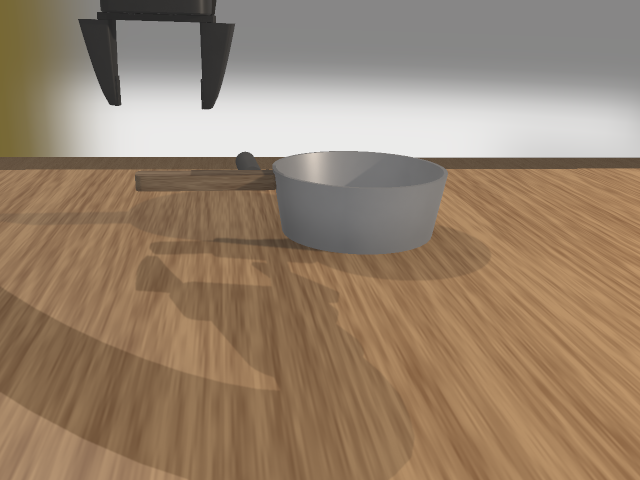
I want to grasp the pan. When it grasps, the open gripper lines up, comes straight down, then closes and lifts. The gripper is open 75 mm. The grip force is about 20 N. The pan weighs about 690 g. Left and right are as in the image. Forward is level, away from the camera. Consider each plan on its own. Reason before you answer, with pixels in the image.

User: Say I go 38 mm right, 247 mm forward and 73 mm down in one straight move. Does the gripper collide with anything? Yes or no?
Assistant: Path of the gripper's tip: (161, 107) to (237, 141)
Height above the table: 112 mm to 39 mm
Nothing is in the way.
Answer: No

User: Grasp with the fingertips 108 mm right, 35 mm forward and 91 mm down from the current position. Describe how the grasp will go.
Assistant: Open fingertips: (246, 197) and (321, 201)
Their height above the table: 21 mm
Way in: clear.
The fingers overlap it by 40 mm from their tips.
Width at the pads: 11 mm
Once gripped, the pads press on it about 15° from head-on.
Weight: about 690 g
Center of mass: (350, 207), 70 mm horizontally from the middle of where it's gripped
That's more twist than the pads can resist.
Answer: It swings in the fingers, since they grip too far from its center of mass.
